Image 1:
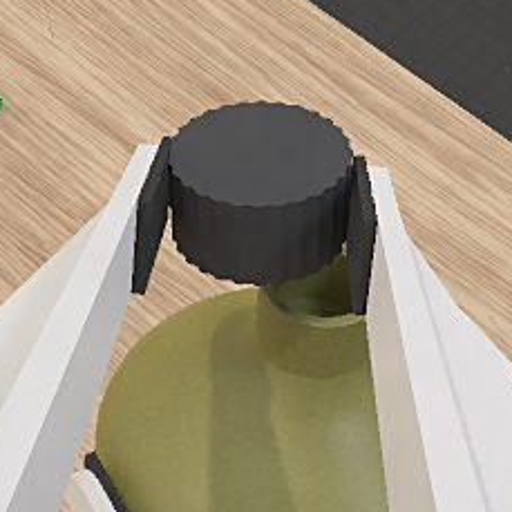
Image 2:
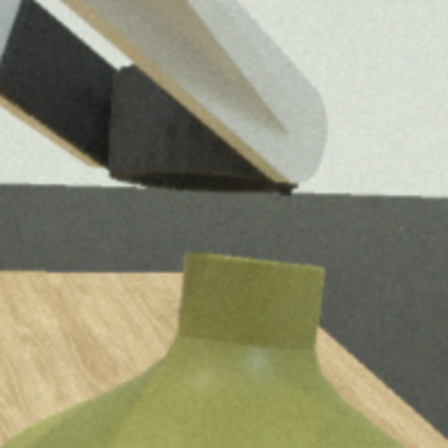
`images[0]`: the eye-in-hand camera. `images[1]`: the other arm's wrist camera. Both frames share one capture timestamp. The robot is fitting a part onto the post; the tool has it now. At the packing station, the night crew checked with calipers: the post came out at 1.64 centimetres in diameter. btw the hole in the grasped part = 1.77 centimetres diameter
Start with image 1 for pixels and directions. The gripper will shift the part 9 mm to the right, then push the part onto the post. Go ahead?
Not yet. Swing the part's back end 5 deg to the right, pivoting on its leading end. Then make that move, and push it straight on.
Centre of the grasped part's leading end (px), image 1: [260, 227]
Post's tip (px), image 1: [321, 281]
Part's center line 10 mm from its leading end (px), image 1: [260, 163]
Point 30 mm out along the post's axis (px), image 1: [348, 89]
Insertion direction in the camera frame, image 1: [-0.10, 0.83, 0.55]
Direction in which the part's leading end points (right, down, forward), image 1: [-0.02, 0.83, 0.55]
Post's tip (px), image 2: [255, 259]
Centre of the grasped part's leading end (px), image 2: [204, 182]
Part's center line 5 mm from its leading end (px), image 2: [205, 140]
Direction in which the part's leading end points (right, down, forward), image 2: [-0.05, 1.00, 0.08]
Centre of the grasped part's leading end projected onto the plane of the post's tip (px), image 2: [196, 252]
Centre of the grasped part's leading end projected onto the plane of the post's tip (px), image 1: [255, 276]

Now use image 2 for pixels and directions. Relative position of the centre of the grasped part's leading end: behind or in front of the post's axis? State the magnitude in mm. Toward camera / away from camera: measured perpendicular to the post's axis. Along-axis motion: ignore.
5 mm behind

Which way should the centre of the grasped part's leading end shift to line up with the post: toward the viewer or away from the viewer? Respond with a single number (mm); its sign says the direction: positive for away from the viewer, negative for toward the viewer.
-5

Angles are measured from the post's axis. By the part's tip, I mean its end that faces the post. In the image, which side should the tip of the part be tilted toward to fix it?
Left

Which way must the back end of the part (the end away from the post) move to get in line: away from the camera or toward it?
Toward it

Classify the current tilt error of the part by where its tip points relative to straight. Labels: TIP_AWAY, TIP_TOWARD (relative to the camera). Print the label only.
TIP_TOWARD
